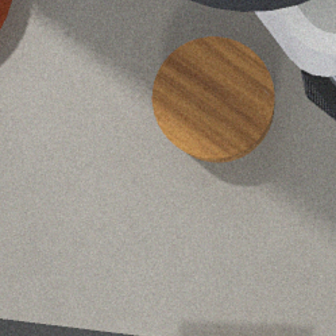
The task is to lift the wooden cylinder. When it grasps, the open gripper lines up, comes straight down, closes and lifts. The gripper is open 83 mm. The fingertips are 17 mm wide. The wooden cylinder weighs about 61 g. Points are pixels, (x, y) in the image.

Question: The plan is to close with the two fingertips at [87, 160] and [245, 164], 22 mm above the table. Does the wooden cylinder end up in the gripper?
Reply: No.
